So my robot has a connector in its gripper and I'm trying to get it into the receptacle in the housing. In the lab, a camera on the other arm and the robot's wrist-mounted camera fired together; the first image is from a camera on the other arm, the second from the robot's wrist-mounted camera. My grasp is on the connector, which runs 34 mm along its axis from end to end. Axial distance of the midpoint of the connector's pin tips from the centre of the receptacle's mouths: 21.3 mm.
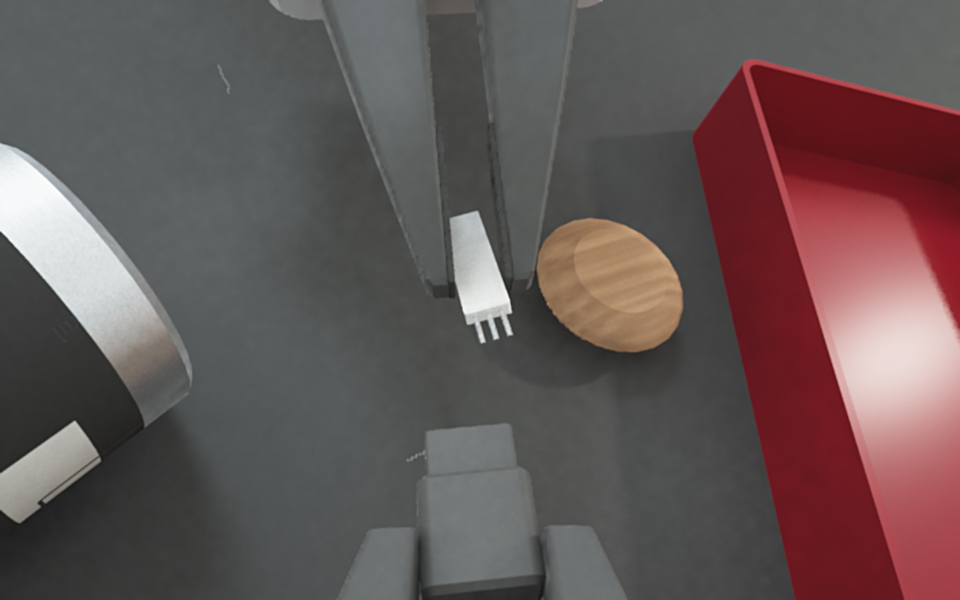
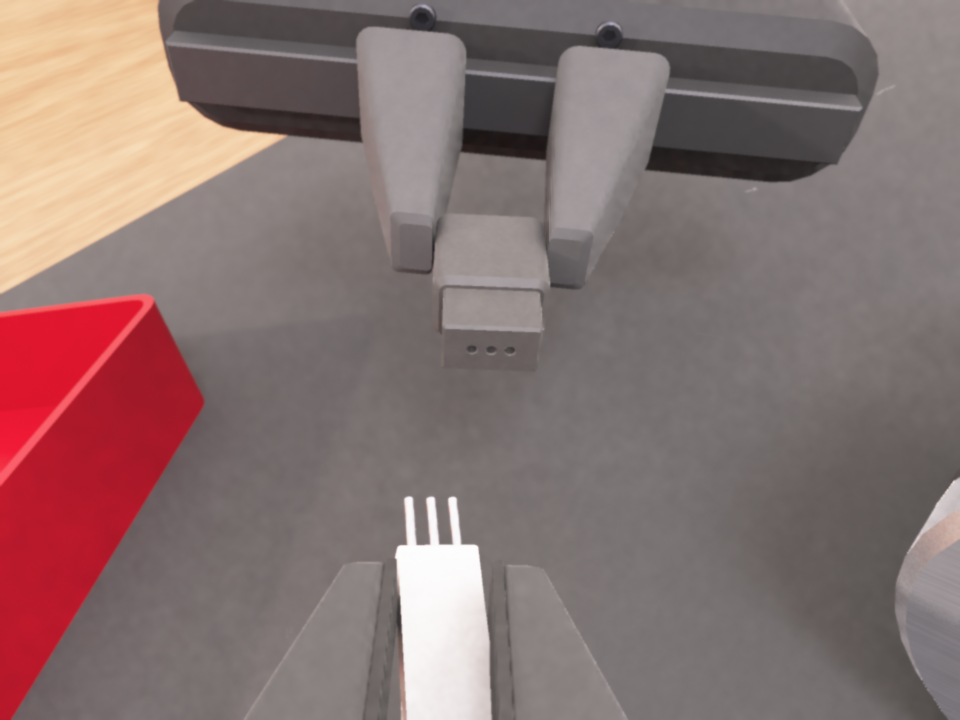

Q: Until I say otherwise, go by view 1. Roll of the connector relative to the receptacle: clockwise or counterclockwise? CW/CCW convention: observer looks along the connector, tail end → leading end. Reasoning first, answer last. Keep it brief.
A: Across its leading end, its midline runs from [480, 344] to [512, 335]
Matched to the receptacle, that would run from [480, 343] to [513, 337]
So it's rolled about 8° clockwise
So: clockwise
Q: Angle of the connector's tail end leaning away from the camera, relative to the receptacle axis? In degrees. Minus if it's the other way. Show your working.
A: Leading end at [496, 340]
30 mm back along its center line: [463, 234]
If it were straight, that would be at [479, 226]
The difference has a component of 4.8 px farther from the camera
At about 3.5 px/mm, that's 4.8 / 3.5 = 1.4 mm
Its tail end leans asin(1.4 / 30) = 3° that way, so its leading end points closer to the camera
So: 3
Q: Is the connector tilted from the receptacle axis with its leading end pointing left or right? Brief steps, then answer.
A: Leading end at [496, 340]
30 mm back along its center line: [463, 234]
If it were straight, that would be at [479, 226]
The difference has a component of 17.0 px left
At about 4.78 px/mm, that's 17.0 / 4.78 = 3.6 mm
Its tail end leans asin(3.6 / 30) = 7° that way, so its leading end points right
So: right
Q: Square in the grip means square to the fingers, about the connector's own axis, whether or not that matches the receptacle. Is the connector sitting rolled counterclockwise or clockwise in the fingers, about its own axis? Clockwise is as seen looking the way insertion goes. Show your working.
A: Across its leading end, its midline runs from [480, 344] to [512, 335]
Square in the fingers, that would run from [480, 343] to [513, 337]
So it's rolled about 9° clockwise
So: clockwise
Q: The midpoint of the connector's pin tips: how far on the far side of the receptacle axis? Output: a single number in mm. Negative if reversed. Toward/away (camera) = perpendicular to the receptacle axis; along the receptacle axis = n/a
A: 4.1
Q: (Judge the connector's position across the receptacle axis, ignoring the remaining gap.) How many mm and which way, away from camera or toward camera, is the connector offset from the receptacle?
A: 4.1 mm away from the camera.
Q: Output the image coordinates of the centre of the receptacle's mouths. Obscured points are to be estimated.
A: [468, 438]
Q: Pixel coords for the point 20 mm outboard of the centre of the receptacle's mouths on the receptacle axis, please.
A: [457, 336]
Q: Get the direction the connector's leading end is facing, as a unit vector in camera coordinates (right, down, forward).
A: [0.22, 0.70, -0.68]
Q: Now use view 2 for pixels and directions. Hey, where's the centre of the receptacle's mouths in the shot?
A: [491, 350]
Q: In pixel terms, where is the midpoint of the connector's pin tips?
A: [430, 499]
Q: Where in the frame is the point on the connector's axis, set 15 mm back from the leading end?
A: [441, 626]
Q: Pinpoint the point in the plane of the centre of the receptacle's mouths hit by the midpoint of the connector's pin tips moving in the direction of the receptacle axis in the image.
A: [436, 367]
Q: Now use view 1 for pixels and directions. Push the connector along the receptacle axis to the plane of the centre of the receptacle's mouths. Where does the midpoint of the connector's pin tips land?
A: [512, 446]
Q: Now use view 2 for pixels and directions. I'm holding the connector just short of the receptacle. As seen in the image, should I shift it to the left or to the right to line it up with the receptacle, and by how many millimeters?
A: To the right, 7.2 mm
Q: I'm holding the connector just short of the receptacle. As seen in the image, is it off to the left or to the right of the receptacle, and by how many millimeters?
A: To the left, 7.2 mm
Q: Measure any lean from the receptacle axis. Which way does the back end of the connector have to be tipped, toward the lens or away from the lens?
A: Toward the lens
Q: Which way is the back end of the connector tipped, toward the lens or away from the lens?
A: Away from the lens
